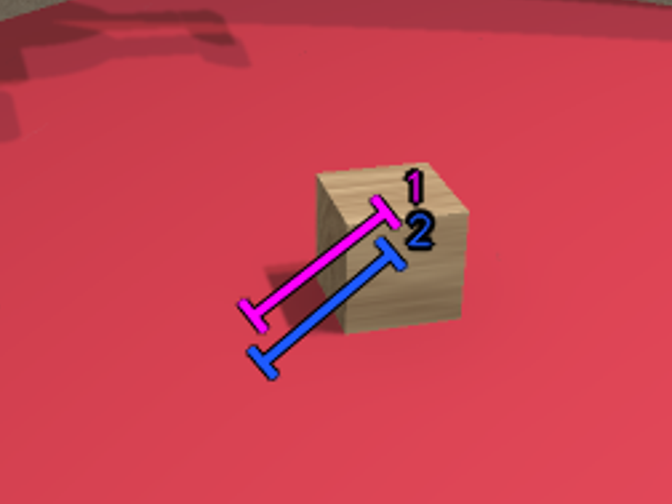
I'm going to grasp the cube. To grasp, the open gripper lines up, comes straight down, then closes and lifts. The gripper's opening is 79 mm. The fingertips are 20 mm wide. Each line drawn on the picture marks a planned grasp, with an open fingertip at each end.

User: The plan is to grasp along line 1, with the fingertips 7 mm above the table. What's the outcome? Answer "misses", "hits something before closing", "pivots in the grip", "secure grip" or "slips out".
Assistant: slips out
